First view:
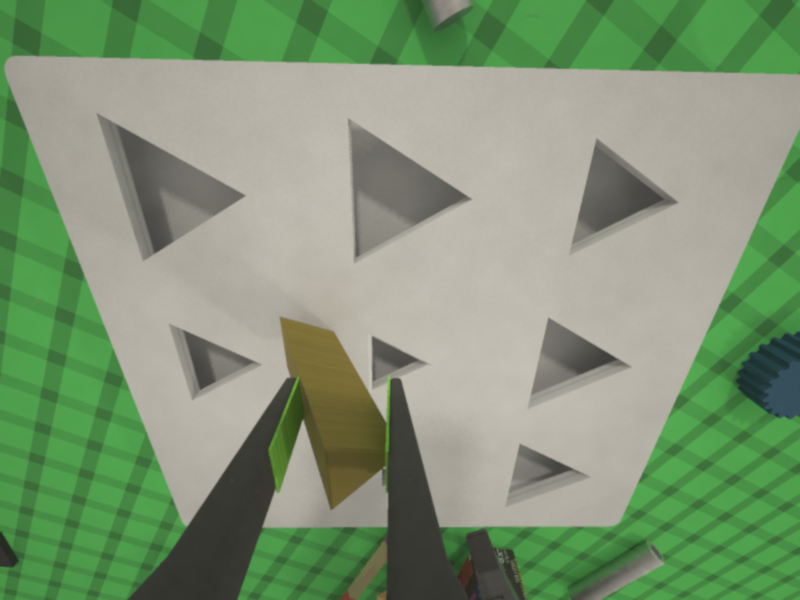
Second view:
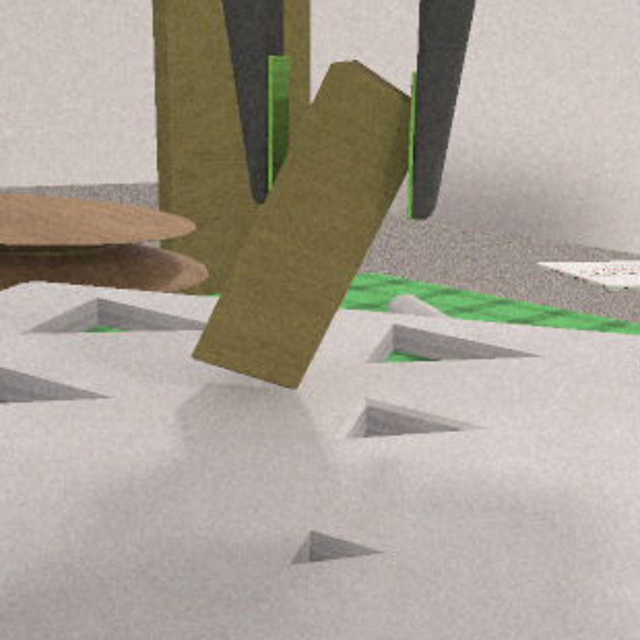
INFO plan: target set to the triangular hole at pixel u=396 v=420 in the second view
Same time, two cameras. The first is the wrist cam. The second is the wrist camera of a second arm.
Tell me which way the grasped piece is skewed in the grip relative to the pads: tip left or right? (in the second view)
Left

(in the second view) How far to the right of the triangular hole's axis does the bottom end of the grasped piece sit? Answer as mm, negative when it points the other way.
-26.5

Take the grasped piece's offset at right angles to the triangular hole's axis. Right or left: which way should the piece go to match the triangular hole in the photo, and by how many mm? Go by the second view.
Right, 26.5 mm

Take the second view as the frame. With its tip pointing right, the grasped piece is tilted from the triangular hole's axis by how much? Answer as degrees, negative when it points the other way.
-24

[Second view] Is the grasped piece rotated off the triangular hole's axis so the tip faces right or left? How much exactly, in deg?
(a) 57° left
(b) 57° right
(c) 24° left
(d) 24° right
c

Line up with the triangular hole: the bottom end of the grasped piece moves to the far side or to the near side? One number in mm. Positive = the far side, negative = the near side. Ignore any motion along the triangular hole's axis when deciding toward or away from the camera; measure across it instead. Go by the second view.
-19.7

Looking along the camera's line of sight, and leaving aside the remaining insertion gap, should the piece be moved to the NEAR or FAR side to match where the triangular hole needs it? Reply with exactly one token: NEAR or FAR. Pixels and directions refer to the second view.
NEAR

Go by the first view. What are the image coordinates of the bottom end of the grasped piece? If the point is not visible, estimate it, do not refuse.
[300, 337]

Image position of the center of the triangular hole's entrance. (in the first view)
[390, 365]

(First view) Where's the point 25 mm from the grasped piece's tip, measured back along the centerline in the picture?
[319, 383]

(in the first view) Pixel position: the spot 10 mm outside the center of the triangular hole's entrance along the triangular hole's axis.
[390, 383]

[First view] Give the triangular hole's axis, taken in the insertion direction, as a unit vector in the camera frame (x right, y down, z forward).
[-0.01, -0.43, 0.90]

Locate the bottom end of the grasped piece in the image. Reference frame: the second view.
[236, 361]

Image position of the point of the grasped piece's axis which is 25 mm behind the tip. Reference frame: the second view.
[297, 236]

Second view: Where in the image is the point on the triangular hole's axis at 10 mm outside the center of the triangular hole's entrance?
[398, 362]

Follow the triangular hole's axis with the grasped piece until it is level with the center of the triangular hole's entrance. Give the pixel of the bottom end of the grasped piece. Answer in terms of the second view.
[237, 385]

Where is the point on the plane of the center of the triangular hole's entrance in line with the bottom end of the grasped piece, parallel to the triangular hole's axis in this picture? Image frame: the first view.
[303, 330]

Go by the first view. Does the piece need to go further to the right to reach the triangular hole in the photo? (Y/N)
Y

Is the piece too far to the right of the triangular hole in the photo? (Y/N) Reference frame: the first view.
N
